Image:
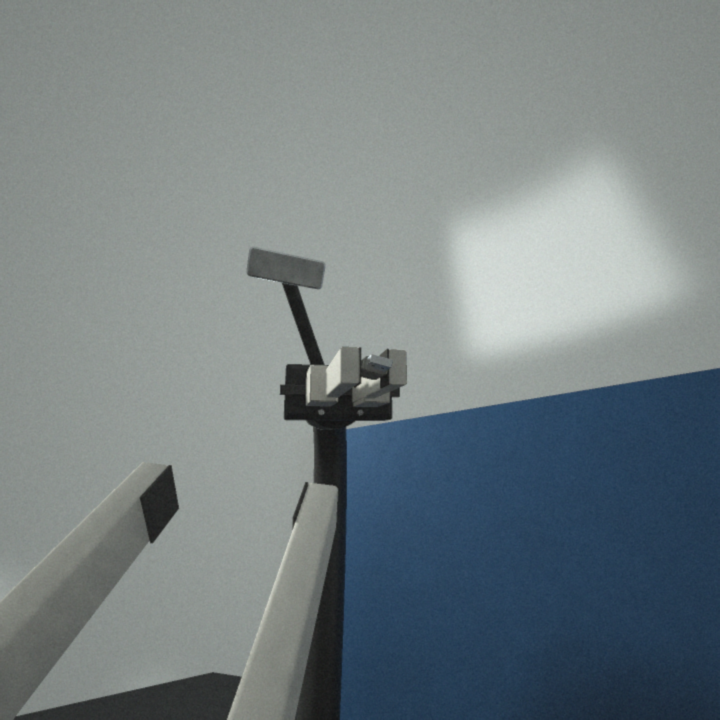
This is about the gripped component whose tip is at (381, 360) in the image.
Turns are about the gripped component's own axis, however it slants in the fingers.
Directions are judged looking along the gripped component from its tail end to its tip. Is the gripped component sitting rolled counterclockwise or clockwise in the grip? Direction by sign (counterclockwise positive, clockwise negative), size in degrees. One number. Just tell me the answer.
13

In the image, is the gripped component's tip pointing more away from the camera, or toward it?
Toward
